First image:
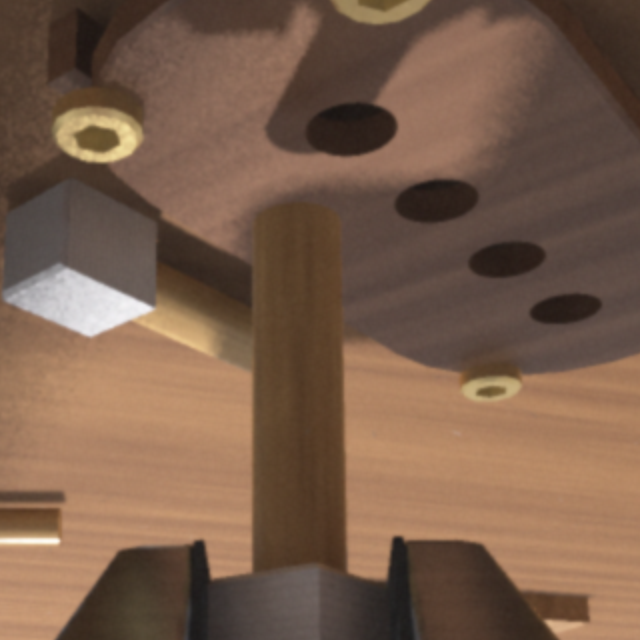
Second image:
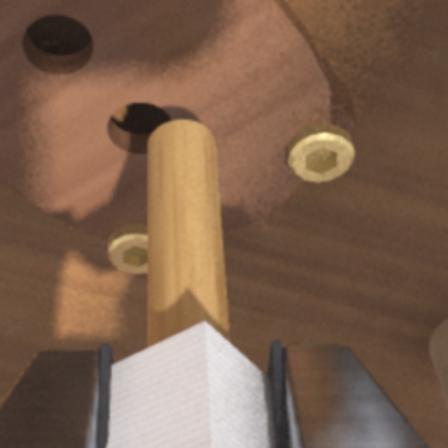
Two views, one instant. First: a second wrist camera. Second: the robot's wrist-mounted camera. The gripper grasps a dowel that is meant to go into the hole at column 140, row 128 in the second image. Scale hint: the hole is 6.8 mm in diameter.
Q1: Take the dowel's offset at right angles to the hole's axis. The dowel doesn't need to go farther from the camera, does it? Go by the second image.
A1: Yes, it does.
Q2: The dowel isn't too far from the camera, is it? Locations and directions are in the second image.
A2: No, it isn't.
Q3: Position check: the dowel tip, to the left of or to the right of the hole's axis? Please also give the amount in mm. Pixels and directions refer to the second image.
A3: 4.1 mm right
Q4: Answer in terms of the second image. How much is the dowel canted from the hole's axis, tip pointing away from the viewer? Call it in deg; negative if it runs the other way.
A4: 1
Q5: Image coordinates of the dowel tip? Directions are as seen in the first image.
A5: [296, 224]
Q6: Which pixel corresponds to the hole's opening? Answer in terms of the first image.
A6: [351, 130]
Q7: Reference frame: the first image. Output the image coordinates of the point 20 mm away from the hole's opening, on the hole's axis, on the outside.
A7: [361, 382]
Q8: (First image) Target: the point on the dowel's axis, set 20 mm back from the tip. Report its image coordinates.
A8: [299, 480]
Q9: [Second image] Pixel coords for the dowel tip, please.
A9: [181, 146]
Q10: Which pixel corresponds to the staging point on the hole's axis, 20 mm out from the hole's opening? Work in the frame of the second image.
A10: [137, 273]
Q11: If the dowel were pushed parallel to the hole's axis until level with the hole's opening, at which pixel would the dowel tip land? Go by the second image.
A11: [180, 106]
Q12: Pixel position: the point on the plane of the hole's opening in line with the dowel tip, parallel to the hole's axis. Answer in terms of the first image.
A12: [294, 153]
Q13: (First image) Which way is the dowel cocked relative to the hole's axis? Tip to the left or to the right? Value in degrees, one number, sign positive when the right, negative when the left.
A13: 1
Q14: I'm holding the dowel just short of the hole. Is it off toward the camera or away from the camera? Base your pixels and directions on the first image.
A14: It's off away from the camera.
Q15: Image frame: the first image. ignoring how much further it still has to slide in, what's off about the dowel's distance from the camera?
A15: it's too far
